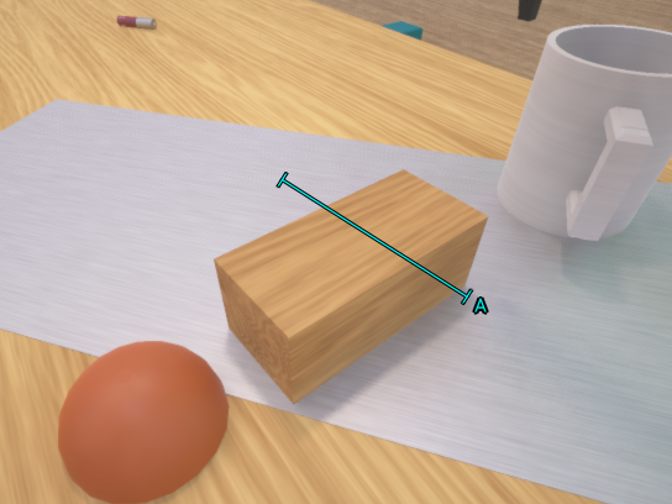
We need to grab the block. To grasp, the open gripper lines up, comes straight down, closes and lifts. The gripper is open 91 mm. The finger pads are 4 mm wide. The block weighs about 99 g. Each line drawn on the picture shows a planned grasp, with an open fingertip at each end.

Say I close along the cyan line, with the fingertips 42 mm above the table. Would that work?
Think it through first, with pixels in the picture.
Open fingertips: (282, 179) and (467, 296)
Way in: clear.
Between the pads: nothing. They close 3 mm short of it.
Answer: No
